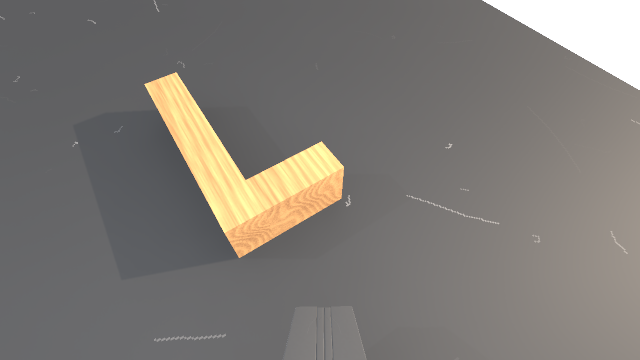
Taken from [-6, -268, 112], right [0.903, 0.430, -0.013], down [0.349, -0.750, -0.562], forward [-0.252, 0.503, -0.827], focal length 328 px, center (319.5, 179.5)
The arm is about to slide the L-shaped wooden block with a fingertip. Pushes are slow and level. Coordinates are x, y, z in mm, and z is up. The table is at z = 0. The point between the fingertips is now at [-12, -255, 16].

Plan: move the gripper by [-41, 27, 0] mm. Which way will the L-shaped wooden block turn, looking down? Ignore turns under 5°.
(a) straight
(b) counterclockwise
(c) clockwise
a

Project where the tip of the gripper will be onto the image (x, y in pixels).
[248, 203]

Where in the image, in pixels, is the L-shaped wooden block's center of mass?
[228, 164]

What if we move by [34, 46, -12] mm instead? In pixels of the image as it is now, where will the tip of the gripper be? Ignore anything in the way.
[470, 258]
